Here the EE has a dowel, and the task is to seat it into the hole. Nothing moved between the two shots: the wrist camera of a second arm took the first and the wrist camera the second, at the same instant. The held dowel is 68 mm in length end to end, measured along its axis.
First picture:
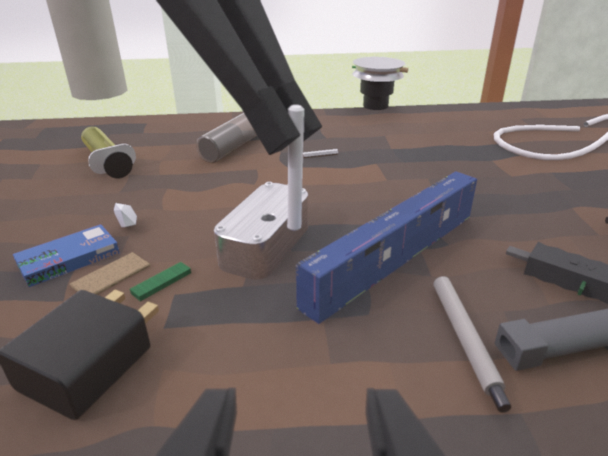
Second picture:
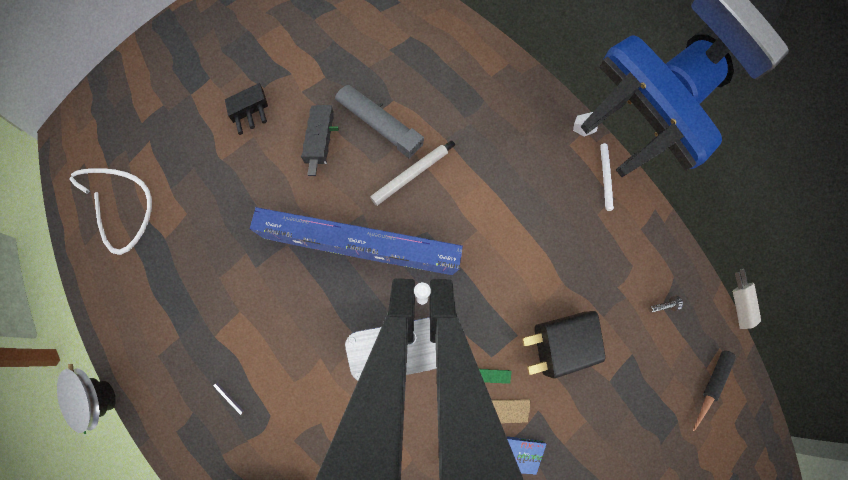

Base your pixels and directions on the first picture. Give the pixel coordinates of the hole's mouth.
(268, 217)
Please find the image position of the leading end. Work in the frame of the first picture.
(294, 228)
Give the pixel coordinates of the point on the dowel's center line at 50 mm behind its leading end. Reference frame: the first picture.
(295, 142)
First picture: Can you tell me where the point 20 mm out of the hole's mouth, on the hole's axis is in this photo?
(266, 187)
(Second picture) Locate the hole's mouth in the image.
(408, 337)
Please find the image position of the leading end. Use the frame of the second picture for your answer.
(422, 298)
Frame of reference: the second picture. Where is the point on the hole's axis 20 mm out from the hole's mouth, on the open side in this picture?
(409, 339)
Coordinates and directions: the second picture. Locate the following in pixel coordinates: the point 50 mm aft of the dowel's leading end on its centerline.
(422, 293)
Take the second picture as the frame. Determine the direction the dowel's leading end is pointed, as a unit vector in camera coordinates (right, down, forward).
[-0.01, 0.22, 0.98]
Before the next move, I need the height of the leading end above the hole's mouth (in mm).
5.9 mm
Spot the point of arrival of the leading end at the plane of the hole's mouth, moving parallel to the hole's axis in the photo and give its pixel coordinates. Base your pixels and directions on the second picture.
(421, 299)
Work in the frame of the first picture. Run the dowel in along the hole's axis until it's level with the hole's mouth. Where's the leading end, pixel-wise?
(294, 237)
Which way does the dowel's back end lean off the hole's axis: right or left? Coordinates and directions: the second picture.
left
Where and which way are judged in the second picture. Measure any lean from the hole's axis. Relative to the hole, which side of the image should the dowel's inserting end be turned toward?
Left
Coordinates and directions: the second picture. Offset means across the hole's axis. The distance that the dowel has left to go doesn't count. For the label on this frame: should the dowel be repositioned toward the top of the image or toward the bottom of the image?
Bottom
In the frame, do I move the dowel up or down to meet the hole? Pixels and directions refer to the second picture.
down
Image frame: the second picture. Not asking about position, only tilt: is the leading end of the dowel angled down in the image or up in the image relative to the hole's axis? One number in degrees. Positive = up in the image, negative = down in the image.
1
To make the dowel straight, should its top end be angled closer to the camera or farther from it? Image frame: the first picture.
It should be angled closer to the camera.
